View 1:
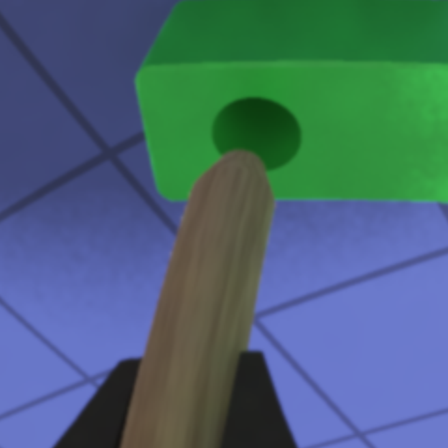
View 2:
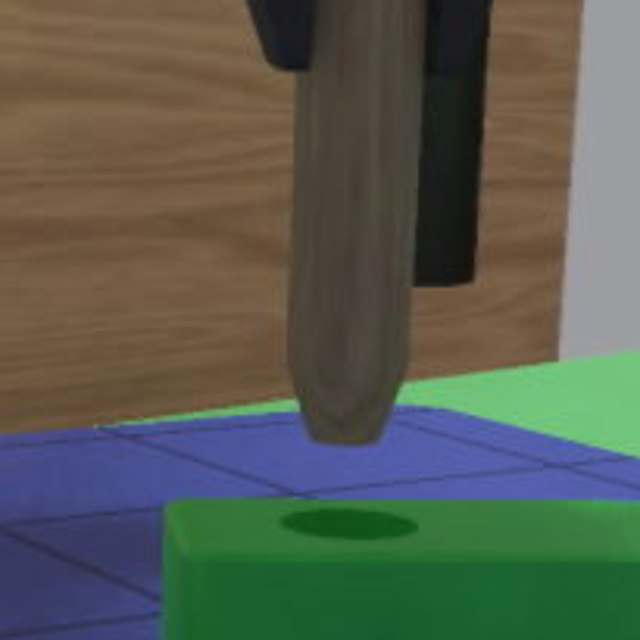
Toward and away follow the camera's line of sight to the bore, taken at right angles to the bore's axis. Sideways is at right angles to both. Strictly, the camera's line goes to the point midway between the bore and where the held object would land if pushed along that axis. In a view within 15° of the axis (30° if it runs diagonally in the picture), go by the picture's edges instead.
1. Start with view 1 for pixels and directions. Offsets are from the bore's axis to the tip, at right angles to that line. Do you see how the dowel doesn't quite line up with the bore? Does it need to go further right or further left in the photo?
It needs to go further right.
